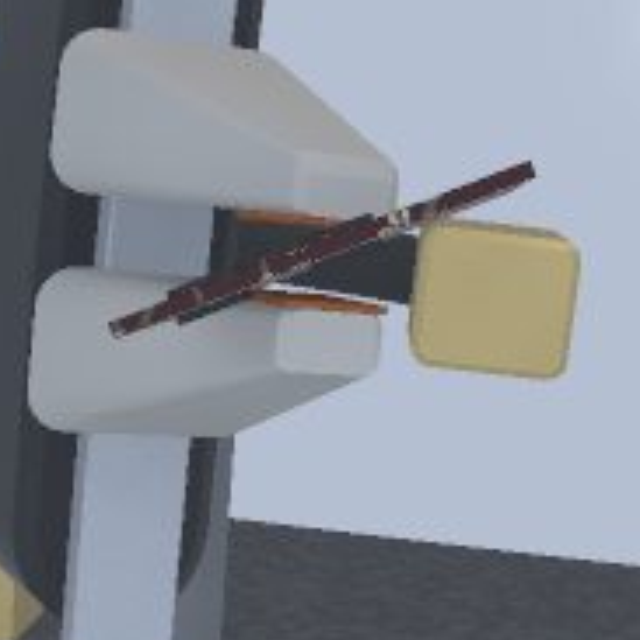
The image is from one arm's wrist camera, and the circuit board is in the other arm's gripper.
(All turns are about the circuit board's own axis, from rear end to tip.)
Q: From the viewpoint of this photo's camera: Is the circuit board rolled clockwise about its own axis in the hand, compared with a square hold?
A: no
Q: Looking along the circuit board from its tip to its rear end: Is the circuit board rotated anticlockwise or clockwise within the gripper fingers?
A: anticlockwise
